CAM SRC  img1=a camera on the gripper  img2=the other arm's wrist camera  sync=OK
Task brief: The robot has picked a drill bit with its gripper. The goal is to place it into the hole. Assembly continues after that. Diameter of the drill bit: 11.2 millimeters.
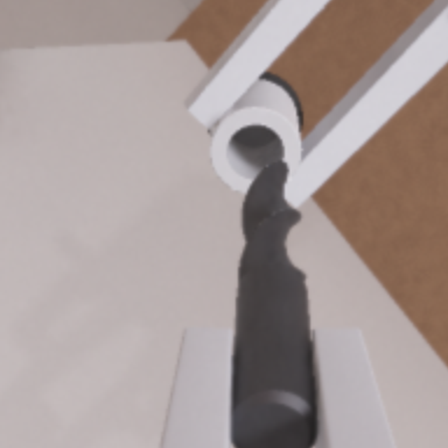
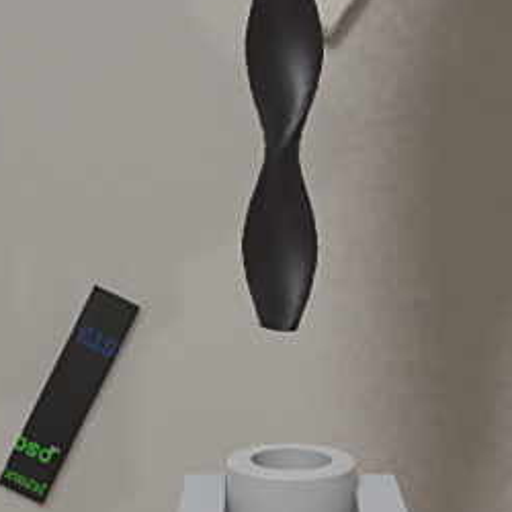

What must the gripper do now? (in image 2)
Shift the drill bit 2.3 mm to the right and 2.0 mm away from the viewer. Then guide it straight in.
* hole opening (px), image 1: (255, 152)
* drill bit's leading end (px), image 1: (271, 184)
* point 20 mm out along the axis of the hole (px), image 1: (256, 182)
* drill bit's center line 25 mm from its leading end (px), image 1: (271, 229)
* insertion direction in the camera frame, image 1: [0.02, -0.38, 0.93]
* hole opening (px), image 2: (291, 459)
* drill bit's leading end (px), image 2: (278, 326)
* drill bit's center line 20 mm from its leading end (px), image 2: (281, 189)
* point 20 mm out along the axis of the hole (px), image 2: (293, 329)
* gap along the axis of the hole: 20.7 mm
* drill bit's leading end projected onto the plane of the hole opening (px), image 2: (276, 462)
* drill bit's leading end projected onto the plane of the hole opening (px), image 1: (269, 153)
